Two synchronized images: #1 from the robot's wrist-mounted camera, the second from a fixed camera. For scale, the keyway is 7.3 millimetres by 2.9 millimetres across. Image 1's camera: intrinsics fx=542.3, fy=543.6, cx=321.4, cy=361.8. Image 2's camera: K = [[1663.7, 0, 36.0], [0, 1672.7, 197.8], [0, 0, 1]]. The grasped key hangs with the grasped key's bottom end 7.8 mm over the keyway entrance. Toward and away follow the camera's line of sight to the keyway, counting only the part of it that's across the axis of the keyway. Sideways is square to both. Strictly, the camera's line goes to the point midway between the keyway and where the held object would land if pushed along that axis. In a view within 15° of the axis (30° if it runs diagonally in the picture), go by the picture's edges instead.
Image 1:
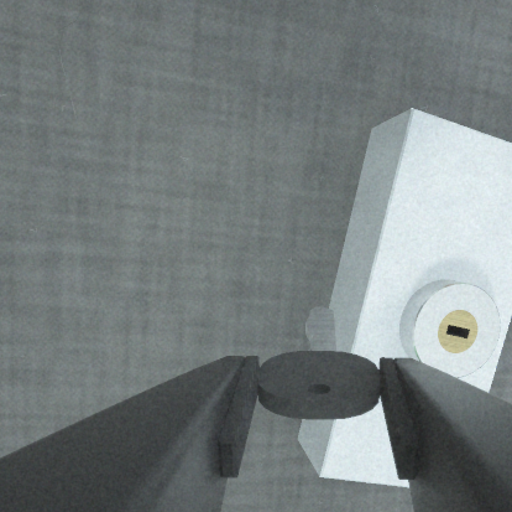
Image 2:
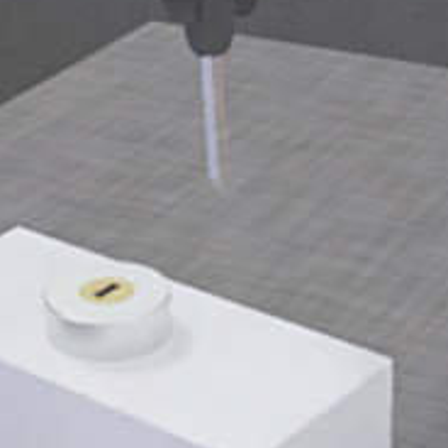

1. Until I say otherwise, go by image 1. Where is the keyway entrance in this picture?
[457, 331]
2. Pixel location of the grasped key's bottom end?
[319, 311]
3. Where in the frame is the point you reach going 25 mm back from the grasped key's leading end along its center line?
[319, 347]
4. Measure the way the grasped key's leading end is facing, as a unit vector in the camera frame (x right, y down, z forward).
[0.00, -0.39, 0.92]
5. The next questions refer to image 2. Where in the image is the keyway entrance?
[106, 290]
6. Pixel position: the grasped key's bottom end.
[221, 187]
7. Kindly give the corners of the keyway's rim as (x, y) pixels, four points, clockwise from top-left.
[90, 295], [112, 282], [122, 286], [100, 299]
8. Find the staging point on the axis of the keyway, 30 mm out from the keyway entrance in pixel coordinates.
[99, 167]
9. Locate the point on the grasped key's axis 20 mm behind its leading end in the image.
[215, 103]
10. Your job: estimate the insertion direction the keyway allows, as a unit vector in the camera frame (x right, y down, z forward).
[0.07, 0.91, 0.42]
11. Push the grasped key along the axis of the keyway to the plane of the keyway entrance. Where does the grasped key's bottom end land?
[221, 217]
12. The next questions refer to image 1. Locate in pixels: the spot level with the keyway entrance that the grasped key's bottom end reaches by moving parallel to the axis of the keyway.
[312, 307]
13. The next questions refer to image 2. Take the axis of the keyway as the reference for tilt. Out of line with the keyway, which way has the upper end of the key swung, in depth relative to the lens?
Away from the lens
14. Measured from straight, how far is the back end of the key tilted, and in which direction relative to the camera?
17°, away from the camera
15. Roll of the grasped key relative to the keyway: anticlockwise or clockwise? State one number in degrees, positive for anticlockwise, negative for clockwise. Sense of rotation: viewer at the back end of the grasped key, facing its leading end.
14
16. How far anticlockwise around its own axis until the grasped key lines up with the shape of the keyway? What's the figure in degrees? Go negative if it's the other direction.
-14
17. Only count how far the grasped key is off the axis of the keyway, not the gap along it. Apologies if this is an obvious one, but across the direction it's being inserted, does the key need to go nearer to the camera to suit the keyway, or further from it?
nearer
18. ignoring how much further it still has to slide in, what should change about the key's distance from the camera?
make it closer
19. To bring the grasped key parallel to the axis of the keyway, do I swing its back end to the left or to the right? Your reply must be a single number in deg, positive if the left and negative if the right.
-2
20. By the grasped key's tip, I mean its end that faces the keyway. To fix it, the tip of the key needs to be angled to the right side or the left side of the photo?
It needs to be angled to the left side.
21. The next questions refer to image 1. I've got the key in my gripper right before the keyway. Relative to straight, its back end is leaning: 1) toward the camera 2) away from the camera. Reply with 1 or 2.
1
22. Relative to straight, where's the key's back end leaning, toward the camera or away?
It's leaning toward the camera.
